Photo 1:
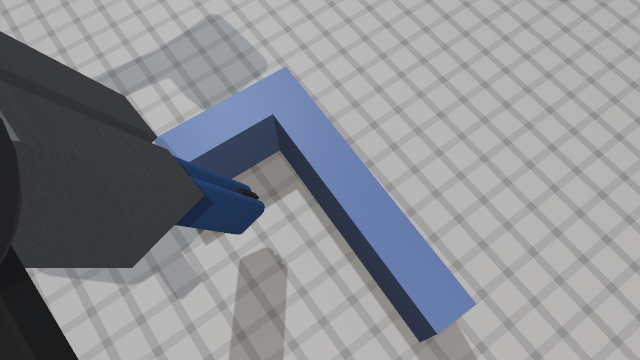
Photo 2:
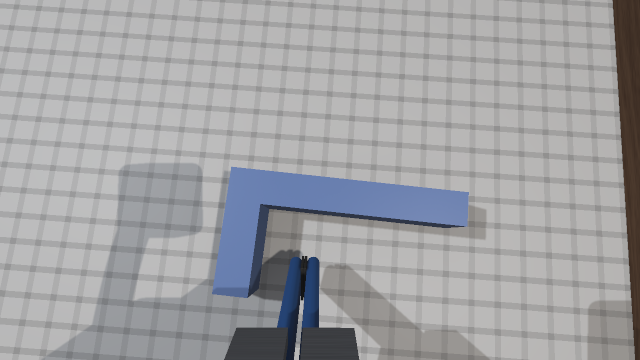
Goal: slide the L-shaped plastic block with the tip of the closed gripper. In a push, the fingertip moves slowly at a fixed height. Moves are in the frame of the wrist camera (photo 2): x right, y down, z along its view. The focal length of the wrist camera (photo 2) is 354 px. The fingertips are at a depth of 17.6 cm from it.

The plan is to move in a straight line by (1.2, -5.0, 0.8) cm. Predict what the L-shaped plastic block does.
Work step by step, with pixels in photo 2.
The push goes from (304, 270) to (329, 169).
In photo 2, it goes mostly up.
The center of mass is at (317, 212).
The push's line passes through the center of mass.
Pushing up, through the center of mass, slides it with almost no turn.
Answer: It slides along with almost no turn.

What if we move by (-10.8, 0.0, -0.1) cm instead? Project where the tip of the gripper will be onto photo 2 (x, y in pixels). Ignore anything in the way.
(87, 271)

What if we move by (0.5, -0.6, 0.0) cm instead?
(315, 257)
